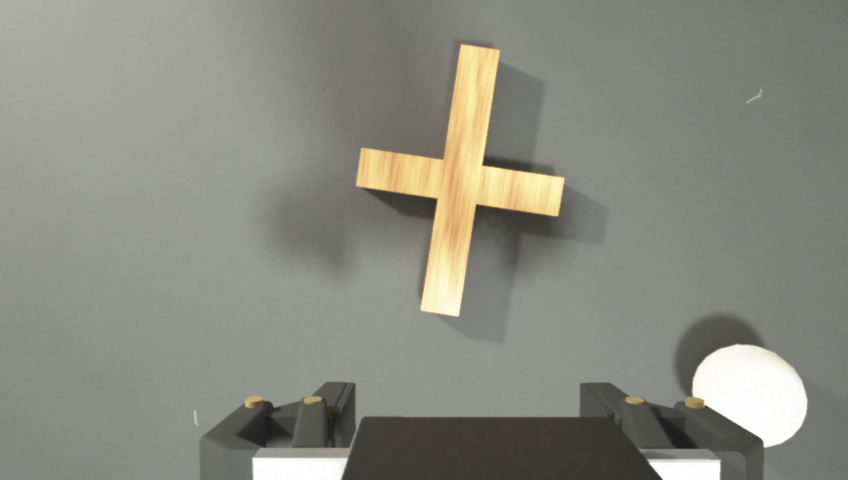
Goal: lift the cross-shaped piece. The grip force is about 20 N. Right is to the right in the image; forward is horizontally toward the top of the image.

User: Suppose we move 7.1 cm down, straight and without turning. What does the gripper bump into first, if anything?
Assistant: Nothing

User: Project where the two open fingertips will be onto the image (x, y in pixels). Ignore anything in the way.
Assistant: [378, 348] and [536, 348]
